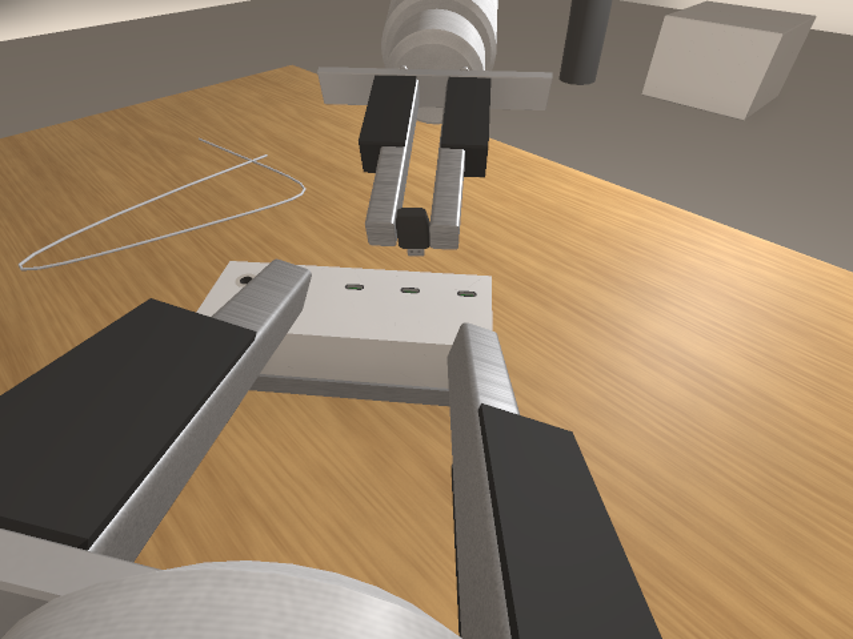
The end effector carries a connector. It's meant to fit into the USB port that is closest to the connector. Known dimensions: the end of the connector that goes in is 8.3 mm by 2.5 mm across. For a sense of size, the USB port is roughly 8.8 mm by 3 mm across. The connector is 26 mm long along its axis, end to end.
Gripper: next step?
Tilt the connector's tail end 4° to the right and 9° further from the camera, pivoting on its tip. Move the connector 3.4 mm to the left and 3.6 mm further from the camera. Then slide it straight in.
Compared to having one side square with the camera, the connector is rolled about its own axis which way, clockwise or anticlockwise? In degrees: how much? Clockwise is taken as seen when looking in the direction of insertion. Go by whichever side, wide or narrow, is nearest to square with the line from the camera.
Unclear from this view: somewhere between 34° clockwise and 3° clockwise. A closer look or another angle would help.
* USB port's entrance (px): (410, 290)
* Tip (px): (416, 254)
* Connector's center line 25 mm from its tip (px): (411, 214)
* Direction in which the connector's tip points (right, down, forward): [0.08, 0.60, 0.80]
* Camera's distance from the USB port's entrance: 25.1 cm
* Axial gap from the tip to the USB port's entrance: 25.1 mm
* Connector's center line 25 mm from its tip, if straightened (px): (415, 208)
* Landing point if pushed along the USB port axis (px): (416, 294)
